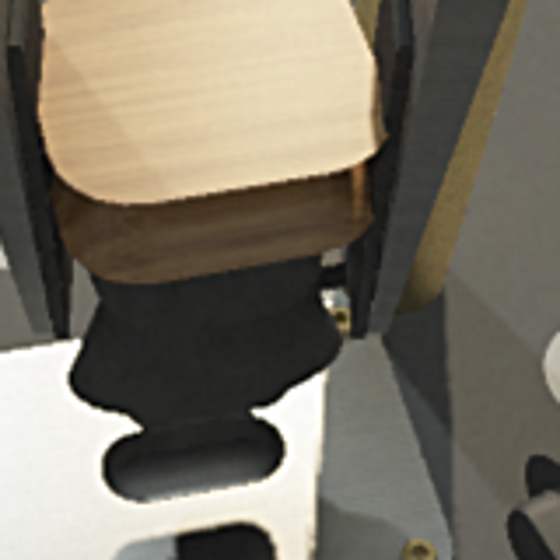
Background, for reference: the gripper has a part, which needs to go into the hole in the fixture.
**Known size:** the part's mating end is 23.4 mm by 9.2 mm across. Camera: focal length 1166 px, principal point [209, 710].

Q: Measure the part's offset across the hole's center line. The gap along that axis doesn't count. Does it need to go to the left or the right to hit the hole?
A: left
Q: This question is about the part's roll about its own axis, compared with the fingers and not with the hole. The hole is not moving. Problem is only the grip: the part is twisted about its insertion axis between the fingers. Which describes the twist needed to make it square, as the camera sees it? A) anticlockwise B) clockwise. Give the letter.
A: B
